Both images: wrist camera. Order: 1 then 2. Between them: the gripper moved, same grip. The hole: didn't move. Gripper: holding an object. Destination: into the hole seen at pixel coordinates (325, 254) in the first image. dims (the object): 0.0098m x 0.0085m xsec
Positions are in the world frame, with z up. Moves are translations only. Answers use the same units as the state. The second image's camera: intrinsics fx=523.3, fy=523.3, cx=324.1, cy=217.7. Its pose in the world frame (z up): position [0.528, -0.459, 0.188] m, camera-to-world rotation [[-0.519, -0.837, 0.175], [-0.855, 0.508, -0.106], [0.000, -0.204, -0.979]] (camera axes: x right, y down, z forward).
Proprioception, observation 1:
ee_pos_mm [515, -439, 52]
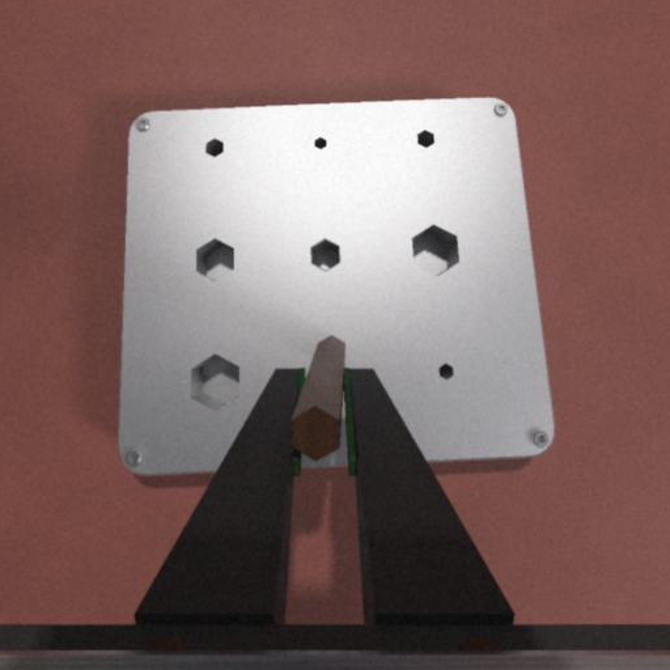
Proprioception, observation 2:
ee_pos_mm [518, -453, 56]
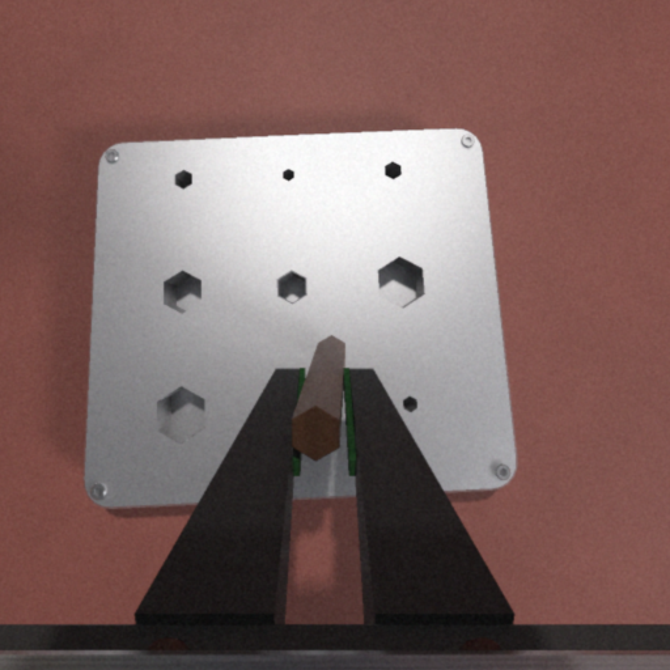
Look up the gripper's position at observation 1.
[515, -439, 52]
